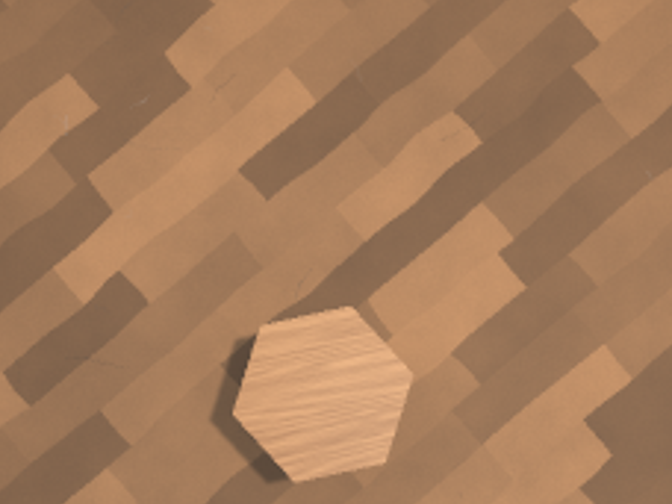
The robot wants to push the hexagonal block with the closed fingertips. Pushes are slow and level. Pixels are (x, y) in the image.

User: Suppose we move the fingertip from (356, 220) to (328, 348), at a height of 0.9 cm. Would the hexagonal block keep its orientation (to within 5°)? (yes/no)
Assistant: yes
